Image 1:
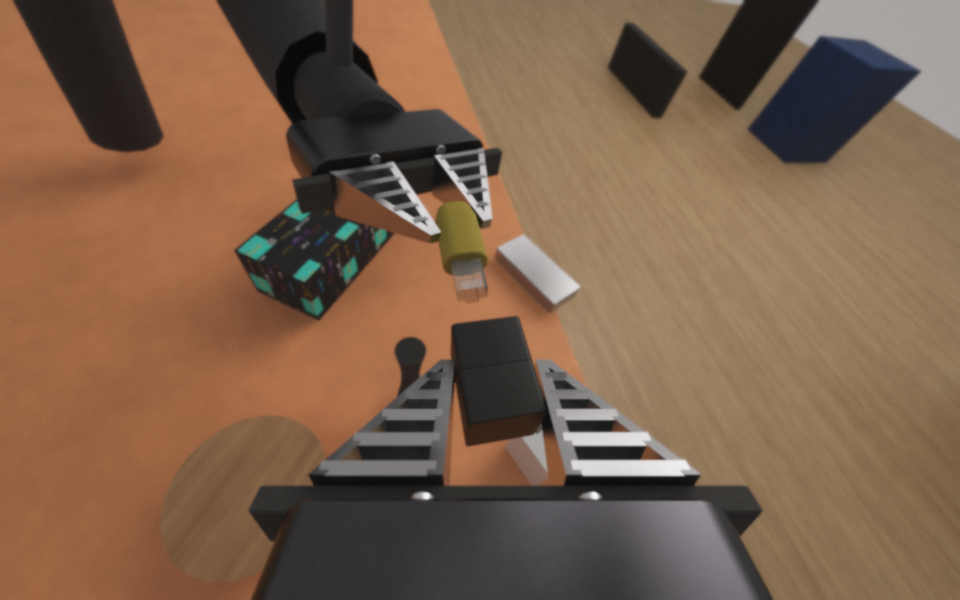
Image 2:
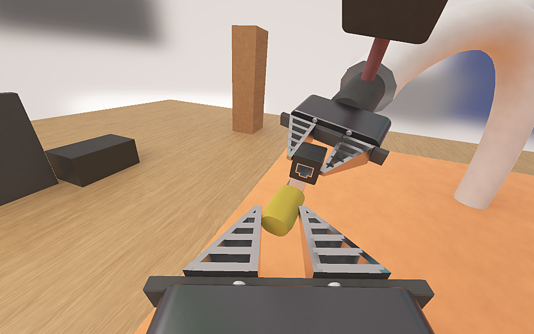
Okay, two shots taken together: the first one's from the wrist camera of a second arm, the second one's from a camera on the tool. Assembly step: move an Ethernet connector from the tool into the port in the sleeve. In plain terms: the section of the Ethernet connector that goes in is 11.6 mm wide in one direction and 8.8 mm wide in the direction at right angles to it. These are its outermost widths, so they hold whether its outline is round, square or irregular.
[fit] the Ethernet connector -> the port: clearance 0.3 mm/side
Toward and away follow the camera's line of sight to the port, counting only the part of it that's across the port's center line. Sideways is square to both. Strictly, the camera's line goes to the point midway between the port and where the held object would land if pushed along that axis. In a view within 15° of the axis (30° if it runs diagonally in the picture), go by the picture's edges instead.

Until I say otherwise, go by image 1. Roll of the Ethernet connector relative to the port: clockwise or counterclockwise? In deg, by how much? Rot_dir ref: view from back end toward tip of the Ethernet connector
4 deg clockwise

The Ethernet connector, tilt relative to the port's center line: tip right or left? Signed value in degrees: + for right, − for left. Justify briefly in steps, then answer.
Tip at (472, 294)
30 mm back along its center line: (459, 238)
If it were straight, that would be at (459, 238)
The difference has a component of 0.0 px right
At about 2.37 px/mm, that's 0.0 / 2.37 = 0.0 mm
Its back end leans asin(0.0 / 30) = 0° that way
So: 0

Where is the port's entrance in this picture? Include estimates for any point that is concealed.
(483, 336)

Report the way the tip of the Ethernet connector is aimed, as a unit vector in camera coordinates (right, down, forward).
[0.19, 0.80, -0.57]

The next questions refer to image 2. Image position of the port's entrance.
(304, 170)

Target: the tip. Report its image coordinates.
(297, 183)

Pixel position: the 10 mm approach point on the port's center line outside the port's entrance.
(301, 175)

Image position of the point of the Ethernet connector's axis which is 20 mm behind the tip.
(289, 198)

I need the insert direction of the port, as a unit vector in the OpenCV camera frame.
[0.39, -0.42, 0.81]

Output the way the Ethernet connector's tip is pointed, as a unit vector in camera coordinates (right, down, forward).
[0.39, -0.42, 0.81]

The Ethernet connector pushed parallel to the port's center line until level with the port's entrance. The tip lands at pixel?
(303, 171)

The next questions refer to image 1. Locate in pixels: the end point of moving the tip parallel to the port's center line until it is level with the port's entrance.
(482, 339)
